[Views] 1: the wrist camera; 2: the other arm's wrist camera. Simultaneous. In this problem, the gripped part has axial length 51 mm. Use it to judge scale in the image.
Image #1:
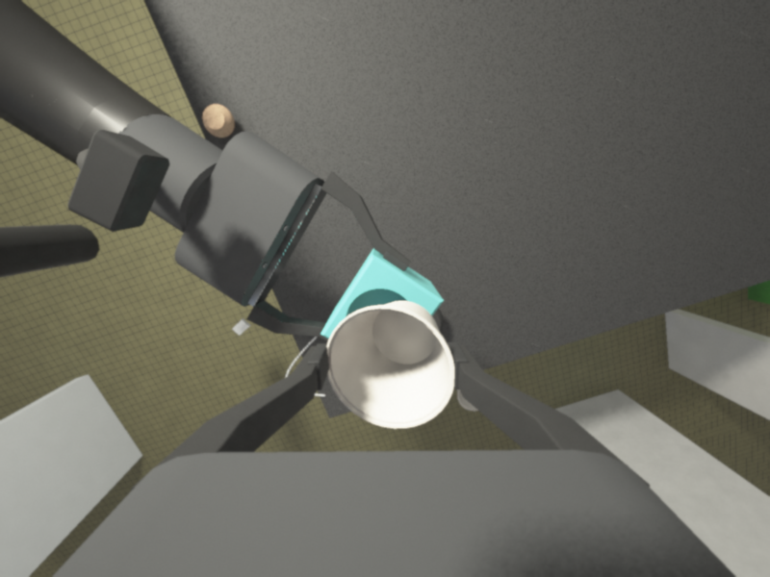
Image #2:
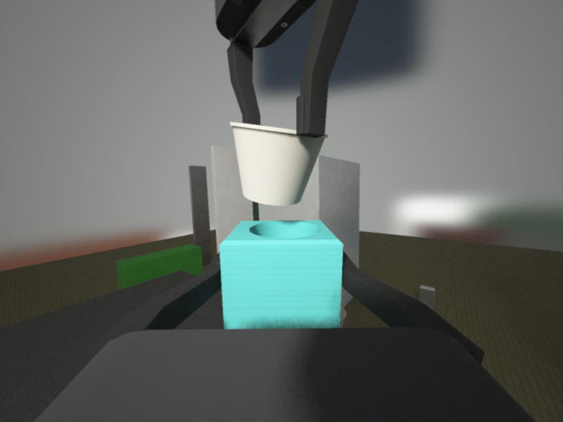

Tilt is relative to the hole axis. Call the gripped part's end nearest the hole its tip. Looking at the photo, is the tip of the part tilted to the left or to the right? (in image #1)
To the right.

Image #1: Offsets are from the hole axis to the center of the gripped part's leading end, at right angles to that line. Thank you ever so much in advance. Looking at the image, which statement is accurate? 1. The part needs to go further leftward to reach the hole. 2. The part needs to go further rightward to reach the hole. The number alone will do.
1
